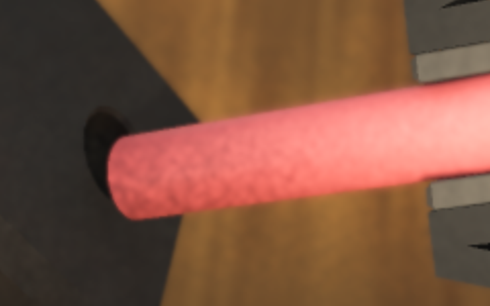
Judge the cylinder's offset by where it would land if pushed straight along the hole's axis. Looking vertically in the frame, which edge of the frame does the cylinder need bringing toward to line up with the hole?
The top edge
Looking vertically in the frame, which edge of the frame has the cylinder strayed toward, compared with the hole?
The bottom edge
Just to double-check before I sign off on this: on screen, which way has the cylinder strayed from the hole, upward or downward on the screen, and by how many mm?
Downward, 1.9 mm
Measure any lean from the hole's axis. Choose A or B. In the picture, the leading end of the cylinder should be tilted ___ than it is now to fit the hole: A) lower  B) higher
A
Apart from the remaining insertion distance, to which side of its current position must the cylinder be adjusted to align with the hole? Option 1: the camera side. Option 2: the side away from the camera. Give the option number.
2
